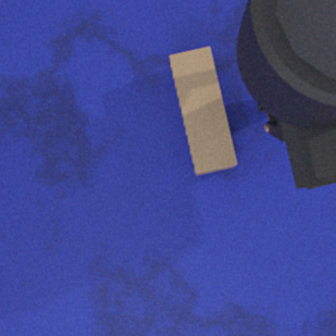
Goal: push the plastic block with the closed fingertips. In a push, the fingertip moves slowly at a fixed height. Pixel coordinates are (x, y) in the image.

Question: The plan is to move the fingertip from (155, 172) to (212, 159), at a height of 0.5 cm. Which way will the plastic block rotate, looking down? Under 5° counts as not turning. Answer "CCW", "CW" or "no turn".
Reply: CCW
